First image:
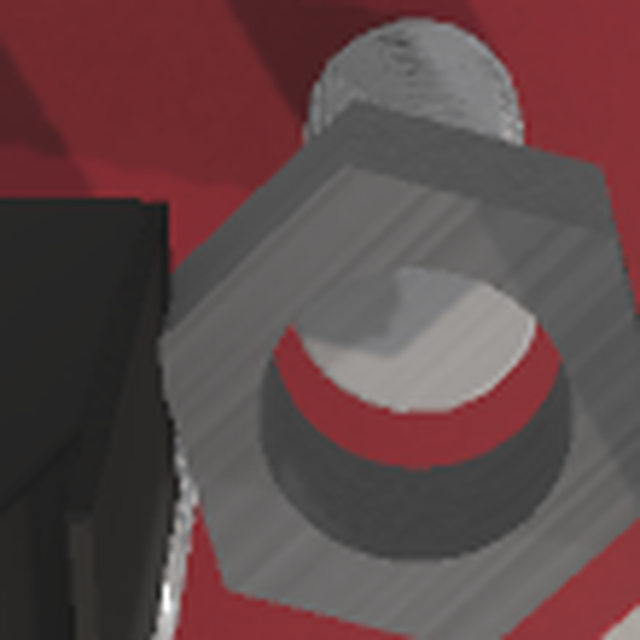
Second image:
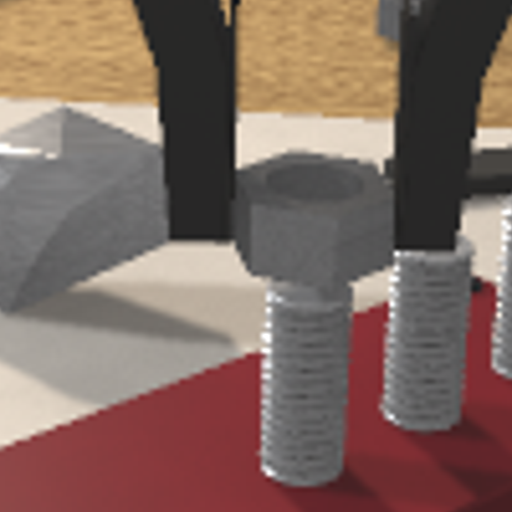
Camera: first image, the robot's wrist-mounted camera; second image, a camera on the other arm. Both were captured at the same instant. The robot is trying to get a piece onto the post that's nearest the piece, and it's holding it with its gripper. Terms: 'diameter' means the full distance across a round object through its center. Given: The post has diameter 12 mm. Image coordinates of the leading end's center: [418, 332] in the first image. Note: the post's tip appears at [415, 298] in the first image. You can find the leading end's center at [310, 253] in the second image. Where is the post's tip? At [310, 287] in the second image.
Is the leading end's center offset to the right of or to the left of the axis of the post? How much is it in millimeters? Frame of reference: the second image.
Left, 0.1 mm
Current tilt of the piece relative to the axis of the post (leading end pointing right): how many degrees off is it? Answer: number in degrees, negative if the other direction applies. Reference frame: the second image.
-1
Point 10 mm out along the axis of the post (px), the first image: [416, 383]
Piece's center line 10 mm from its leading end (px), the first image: [415, 416]
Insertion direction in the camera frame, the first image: [-0.03, -0.28, 0.96]
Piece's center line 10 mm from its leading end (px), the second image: [314, 184]
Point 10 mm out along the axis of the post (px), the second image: [313, 217]
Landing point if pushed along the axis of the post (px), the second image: [309, 288]
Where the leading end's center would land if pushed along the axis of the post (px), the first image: [417, 292]
